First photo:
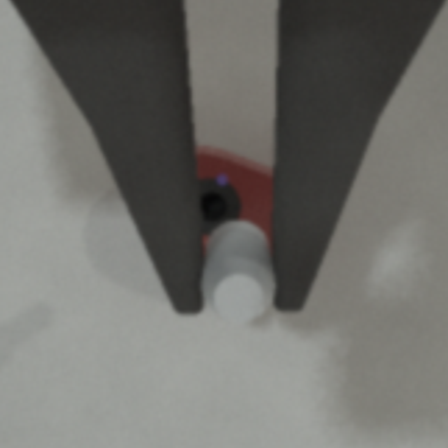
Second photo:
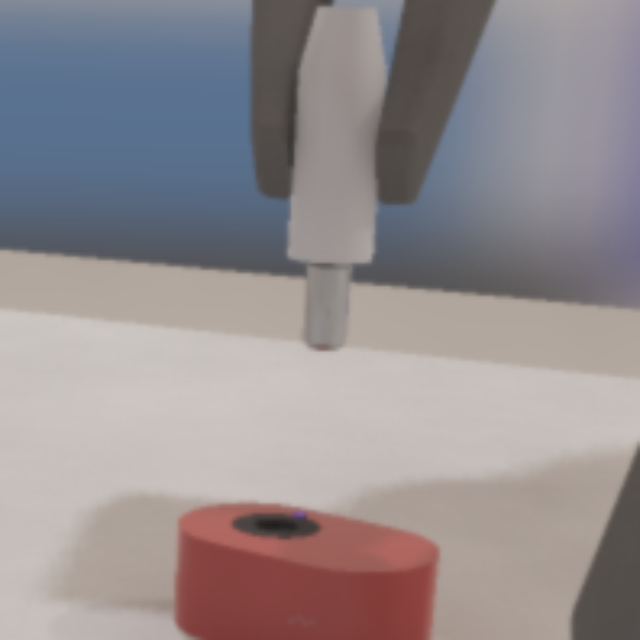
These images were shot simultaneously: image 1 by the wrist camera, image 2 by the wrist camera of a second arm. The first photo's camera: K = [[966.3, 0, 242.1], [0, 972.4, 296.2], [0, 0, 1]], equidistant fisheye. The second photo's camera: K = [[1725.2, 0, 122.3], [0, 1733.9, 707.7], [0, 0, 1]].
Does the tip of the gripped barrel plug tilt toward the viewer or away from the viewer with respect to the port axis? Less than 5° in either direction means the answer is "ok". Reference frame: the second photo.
ok
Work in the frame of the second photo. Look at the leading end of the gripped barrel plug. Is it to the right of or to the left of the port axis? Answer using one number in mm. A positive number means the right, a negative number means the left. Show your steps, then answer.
Tip at (323, 348), port at (276, 525)
Gap along the axis ≈ 23.8 mm
Pushed straight in, it lands at (311, 532)
Its miss has a component of 35.2 px to the right
Scale that way ≈ 7.64 px/mm
Offset = 35.2 / 7.64 = 4.6 mm
=> 4.6
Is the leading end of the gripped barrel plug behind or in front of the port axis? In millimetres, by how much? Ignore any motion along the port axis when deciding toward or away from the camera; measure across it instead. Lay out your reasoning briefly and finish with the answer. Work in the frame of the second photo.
Tip at (323, 348), port at (276, 525)
Gap along the axis ≈ 23.8 mm
Pushed straight in, it lands at (311, 532)
Its miss has a component of 4.5 px toward the viewer
Scale that way ≈ 2.12 px/mm
Offset = 4.5 / 2.12 = 2.1 mm
=> in front, 2.1 mm
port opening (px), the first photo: (211, 206)
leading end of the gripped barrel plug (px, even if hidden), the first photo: (237, 238)
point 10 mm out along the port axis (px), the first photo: (210, 216)
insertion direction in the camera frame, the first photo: [-0.01, -0.26, 0.96]
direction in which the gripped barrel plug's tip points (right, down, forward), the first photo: [-0.01, -0.26, 0.96]
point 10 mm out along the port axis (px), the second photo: (280, 451)
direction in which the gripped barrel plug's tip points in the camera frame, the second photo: [-0.03, 0.93, 0.38]
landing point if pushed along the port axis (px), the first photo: (236, 213)
